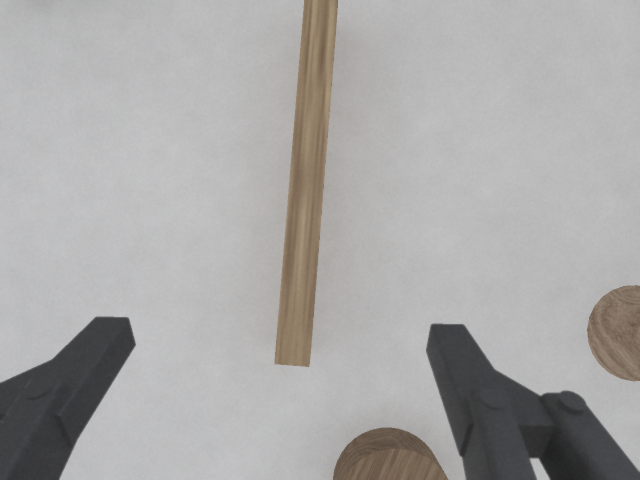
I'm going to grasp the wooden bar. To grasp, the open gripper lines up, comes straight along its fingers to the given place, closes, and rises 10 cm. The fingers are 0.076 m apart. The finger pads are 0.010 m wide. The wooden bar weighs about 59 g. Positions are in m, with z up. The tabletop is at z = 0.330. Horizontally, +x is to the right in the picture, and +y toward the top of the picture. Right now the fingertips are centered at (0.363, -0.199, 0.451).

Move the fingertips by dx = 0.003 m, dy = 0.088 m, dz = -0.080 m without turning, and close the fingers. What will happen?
The fingers miss it, and close on air.

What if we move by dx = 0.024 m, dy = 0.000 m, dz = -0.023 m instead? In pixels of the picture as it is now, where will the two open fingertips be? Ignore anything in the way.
(243, 317) and (483, 323)
